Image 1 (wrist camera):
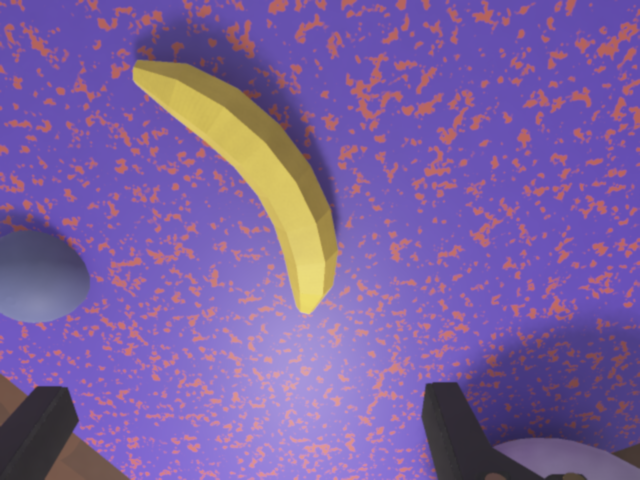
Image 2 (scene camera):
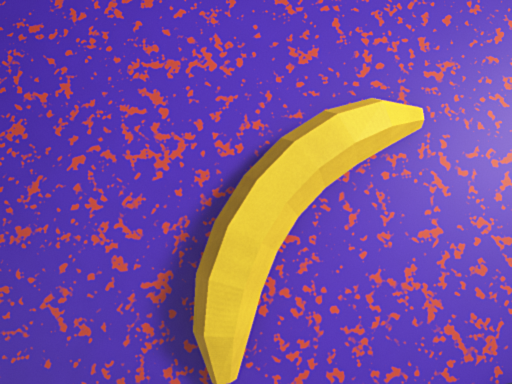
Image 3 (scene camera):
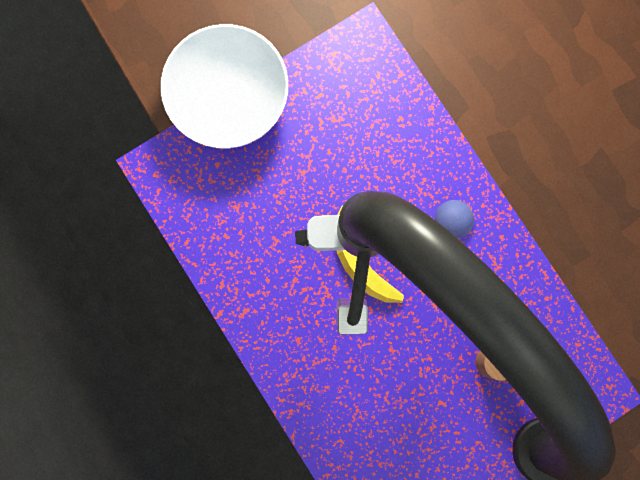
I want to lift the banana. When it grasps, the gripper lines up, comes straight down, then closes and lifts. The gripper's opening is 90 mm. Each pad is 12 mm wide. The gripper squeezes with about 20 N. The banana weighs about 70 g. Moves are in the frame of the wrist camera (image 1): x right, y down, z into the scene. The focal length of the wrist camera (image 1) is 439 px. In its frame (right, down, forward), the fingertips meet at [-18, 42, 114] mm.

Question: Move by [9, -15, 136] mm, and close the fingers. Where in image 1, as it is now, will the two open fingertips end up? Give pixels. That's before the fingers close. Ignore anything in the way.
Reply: [223, 287] and [381, 285]

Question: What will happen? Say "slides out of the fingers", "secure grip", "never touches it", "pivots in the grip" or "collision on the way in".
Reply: secure grip

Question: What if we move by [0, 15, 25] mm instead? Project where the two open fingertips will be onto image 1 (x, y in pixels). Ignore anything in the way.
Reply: [118, 422] and [404, 419]

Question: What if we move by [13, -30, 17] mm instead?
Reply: [150, 279] and [453, 276]

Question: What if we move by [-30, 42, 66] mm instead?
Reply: [91, 446] and [311, 444]

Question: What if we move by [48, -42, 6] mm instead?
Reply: [261, 241] and [591, 239]

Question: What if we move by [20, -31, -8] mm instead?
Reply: [138, 286] and [514, 283]

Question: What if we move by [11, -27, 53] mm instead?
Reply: [182, 281] and [420, 279]

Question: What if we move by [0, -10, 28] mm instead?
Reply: [122, 341] and [402, 339]

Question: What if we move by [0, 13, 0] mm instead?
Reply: [74, 453] and [423, 449]
